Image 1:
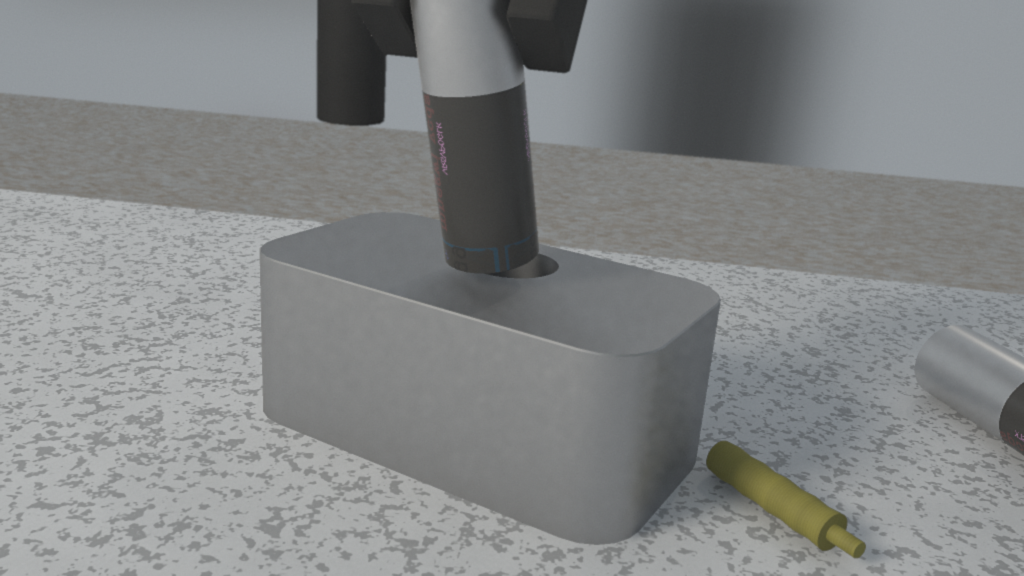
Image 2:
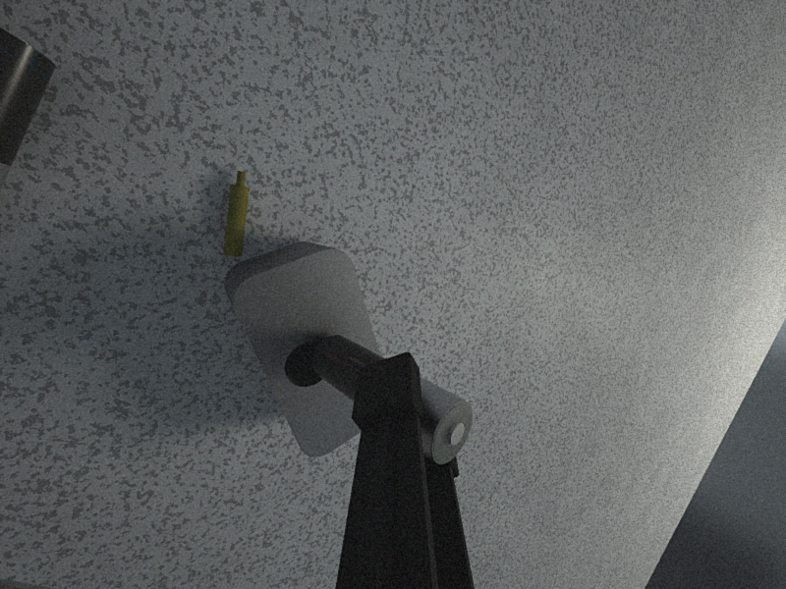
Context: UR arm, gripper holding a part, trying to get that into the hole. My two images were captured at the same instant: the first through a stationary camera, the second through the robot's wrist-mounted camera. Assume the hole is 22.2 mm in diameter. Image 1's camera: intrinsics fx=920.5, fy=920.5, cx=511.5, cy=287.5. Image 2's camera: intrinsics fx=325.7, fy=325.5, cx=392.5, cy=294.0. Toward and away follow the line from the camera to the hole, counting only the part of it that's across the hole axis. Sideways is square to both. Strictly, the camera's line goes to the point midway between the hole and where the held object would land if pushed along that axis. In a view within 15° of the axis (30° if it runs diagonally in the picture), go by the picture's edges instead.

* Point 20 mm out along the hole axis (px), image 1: [517, 178]
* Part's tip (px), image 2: [332, 356]
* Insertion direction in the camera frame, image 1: [-0.07, 0.94, 0.33]
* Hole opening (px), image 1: [511, 262]
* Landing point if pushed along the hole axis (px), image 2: [328, 352]
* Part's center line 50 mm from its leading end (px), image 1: [466, 23]
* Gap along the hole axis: 4.7 mm
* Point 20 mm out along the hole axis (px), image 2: [323, 383]
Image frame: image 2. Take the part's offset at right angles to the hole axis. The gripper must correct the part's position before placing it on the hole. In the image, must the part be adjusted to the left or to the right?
To the left
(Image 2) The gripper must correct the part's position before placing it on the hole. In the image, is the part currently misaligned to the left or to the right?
To the right
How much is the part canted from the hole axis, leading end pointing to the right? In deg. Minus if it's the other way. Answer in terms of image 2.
-9
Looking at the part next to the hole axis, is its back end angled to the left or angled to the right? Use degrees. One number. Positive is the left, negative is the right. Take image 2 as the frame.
-9
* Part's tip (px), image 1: [492, 254]
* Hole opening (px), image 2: [309, 364]
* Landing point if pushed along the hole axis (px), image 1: [490, 274]
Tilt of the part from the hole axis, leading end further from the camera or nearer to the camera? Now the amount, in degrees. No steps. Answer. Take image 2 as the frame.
Nearer, 7°
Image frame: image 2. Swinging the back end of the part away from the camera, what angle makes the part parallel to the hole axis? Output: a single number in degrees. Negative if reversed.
-7
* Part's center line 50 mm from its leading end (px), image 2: [408, 404]
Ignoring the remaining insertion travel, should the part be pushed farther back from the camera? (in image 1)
Yes.
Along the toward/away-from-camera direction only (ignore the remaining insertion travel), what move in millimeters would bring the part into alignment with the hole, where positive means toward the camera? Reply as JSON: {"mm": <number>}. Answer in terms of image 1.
{"mm": -9.3}
